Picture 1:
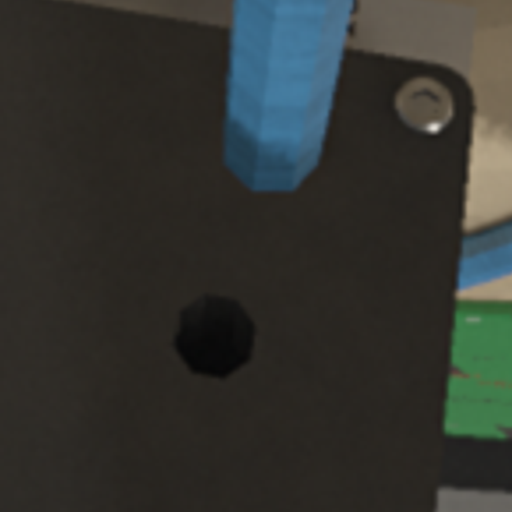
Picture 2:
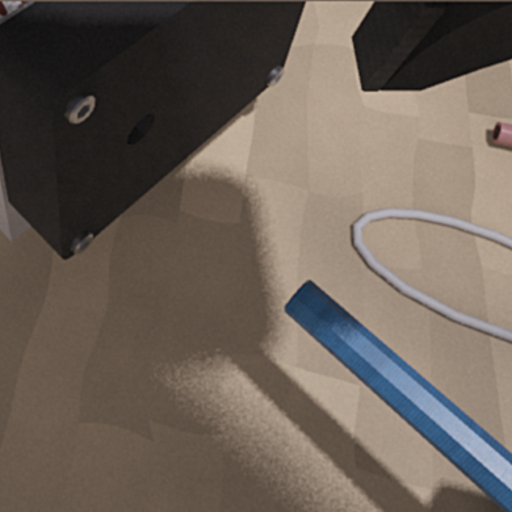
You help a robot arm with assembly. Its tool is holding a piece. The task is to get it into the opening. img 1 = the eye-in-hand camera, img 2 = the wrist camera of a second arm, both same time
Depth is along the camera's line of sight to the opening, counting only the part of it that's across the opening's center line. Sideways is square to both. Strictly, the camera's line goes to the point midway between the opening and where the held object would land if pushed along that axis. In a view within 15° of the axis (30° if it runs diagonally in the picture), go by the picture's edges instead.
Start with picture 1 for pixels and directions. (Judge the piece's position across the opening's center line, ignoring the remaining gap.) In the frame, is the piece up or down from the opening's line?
It's up from the line in the frame.
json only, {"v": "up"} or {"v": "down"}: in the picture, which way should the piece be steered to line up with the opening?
{"v": "down"}
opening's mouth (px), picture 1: (214, 335)
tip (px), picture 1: (270, 147)
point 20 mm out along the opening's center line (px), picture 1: (219, 278)
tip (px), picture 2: (295, 294)
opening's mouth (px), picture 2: (141, 129)
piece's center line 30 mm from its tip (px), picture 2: (441, 423)
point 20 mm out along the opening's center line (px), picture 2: (213, 191)
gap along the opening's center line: 43 mm
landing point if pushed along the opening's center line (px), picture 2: (130, 148)
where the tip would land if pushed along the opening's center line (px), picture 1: (248, 297)
